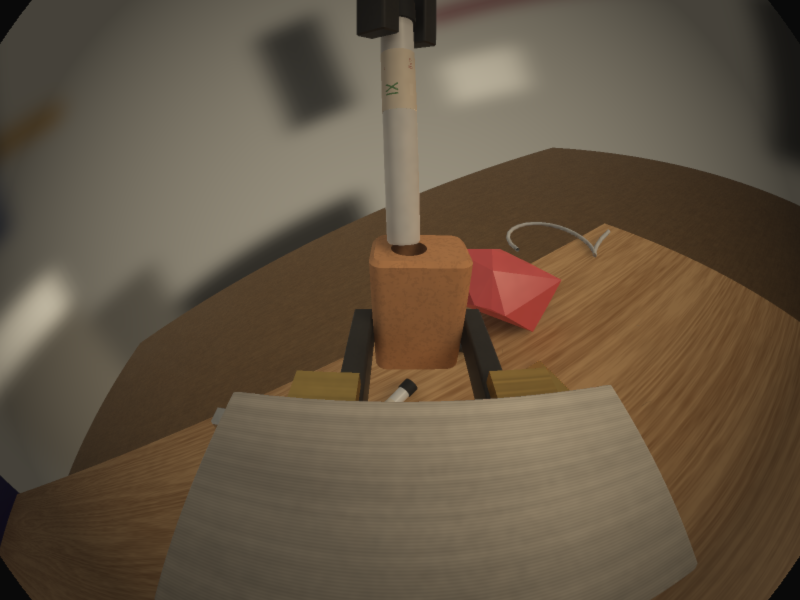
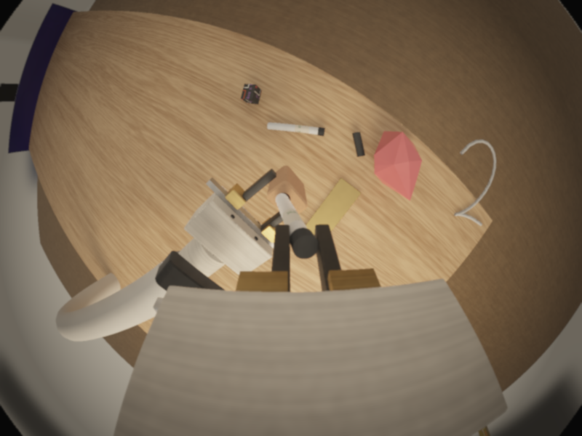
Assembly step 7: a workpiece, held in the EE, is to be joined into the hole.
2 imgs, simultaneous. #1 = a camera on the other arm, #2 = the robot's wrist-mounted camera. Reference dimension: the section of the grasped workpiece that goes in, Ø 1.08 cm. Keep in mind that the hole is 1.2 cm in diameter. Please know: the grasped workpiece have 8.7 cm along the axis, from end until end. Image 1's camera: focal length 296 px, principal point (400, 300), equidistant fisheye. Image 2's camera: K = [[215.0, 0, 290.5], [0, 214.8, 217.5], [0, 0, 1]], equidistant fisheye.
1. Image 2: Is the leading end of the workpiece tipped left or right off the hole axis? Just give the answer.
left
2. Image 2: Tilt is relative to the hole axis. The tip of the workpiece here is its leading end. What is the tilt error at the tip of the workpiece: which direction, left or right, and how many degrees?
Left, 9°
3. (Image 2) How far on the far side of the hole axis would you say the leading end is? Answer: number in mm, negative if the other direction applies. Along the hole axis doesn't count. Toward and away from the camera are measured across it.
-1
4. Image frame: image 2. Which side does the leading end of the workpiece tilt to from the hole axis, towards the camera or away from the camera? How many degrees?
11° away
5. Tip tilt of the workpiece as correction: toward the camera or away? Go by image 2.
As correction, the tip should be tilted 11° toward the camera.
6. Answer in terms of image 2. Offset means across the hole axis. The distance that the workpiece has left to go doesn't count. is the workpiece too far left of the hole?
yes
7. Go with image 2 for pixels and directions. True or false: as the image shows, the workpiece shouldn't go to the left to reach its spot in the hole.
True
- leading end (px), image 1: (403, 242)
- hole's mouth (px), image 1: (409, 248)
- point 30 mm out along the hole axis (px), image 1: (410, 157)
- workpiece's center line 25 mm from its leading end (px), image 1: (401, 166)
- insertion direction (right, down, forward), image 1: [0.00, 0.82, 0.57]
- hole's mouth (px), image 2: (283, 199)
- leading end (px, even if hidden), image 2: (281, 199)
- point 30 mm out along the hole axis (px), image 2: (282, 216)
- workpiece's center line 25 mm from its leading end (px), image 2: (286, 208)
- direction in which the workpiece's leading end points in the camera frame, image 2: [-0.17, -0.35, 0.92]
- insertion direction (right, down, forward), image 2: [-0.01, -0.51, 0.86]
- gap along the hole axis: 2 mm
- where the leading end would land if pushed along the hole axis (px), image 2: (281, 198)
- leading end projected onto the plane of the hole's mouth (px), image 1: (403, 248)
